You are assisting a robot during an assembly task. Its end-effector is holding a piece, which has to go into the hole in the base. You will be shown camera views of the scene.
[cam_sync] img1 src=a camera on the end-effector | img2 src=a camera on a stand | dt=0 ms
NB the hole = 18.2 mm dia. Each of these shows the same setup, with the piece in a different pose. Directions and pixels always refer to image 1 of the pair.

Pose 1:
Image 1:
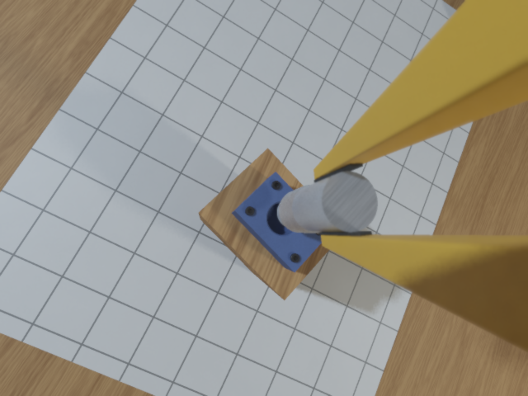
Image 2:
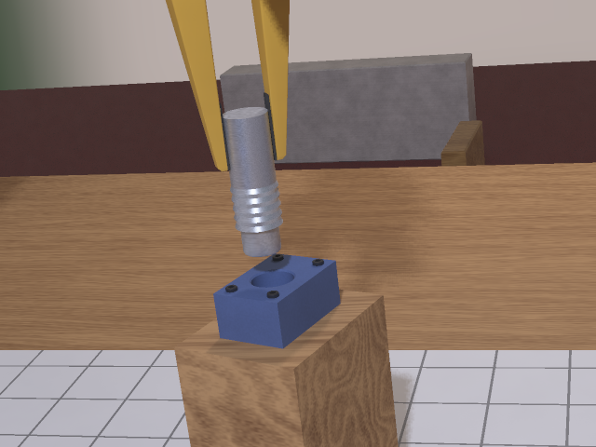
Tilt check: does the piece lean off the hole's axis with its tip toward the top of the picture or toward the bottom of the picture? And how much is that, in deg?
0°
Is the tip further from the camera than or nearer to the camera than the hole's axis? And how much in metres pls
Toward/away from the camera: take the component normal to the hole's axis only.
further, 0.0011 m
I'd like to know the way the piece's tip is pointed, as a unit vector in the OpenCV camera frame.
[-0.21, 0.11, 0.97]

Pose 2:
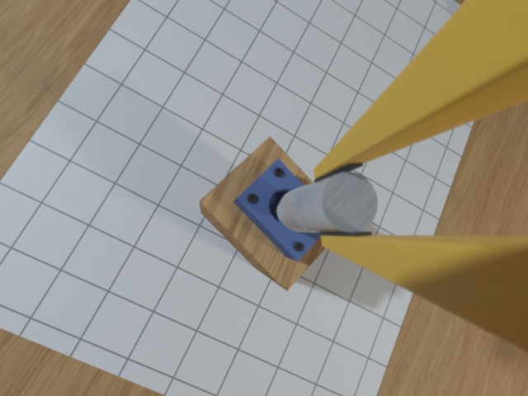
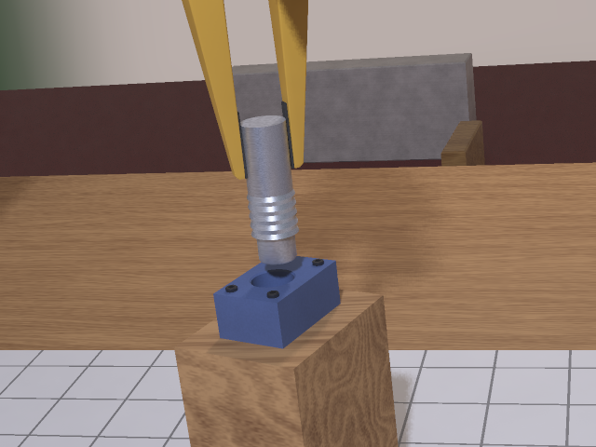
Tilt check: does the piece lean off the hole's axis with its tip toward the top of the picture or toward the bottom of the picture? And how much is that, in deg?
up, 1°
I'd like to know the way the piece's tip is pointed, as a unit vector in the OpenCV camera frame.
[-0.21, 0.10, 0.97]

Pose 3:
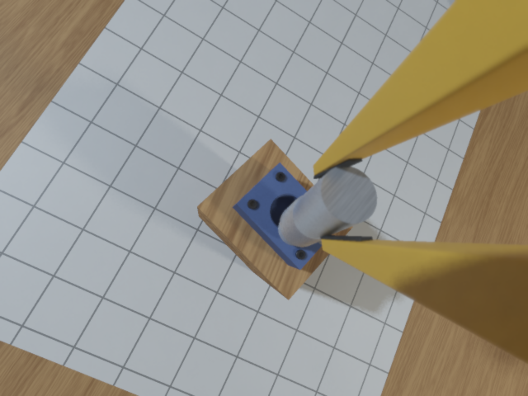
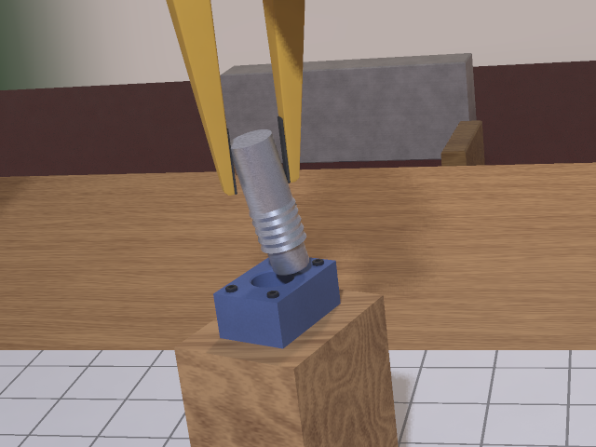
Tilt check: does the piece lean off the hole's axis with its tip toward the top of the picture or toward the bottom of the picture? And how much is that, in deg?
down, 11°
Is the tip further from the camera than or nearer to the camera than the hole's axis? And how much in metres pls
further, 0.0004 m
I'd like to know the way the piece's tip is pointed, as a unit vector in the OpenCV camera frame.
[-0.20, 0.30, 0.93]

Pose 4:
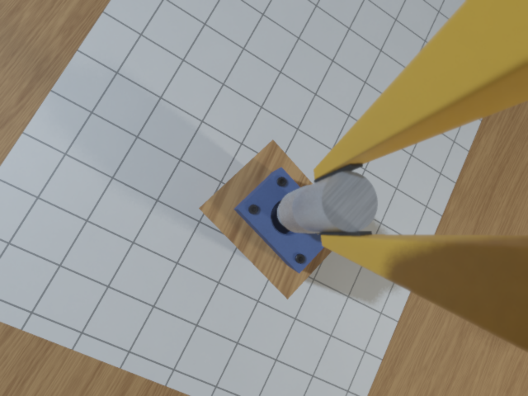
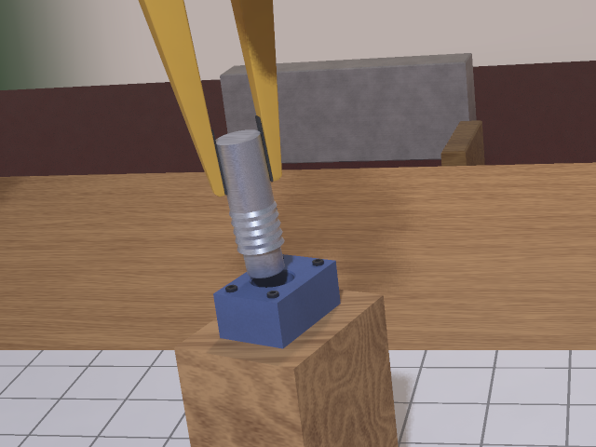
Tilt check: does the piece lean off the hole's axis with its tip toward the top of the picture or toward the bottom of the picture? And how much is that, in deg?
down, 4°
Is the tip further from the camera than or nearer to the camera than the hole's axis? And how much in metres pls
further, 0.0002 m
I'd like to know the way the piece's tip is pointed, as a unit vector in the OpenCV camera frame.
[-0.21, 0.11, 0.97]

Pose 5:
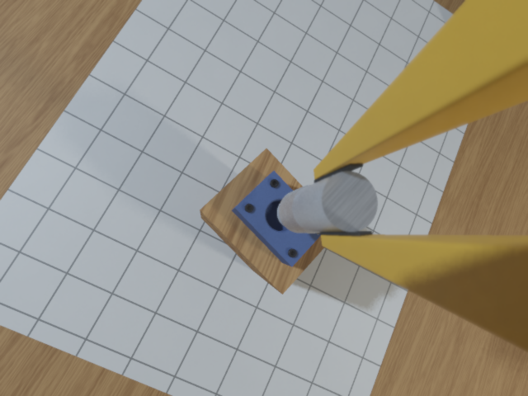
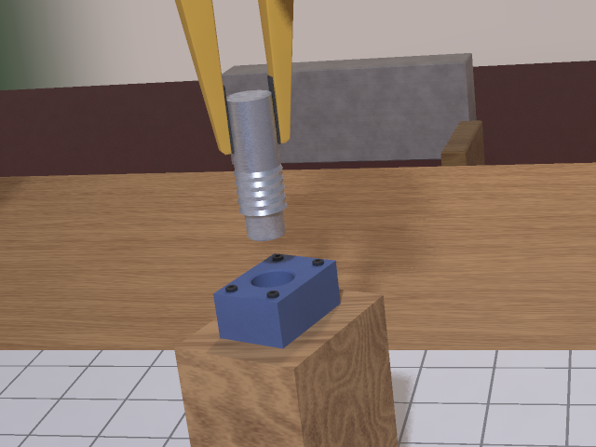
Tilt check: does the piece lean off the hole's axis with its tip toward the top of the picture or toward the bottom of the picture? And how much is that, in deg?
0°
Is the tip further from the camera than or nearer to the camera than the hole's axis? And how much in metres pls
0.0000 m
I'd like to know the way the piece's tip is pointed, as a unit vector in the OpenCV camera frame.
[-0.21, 0.11, 0.97]
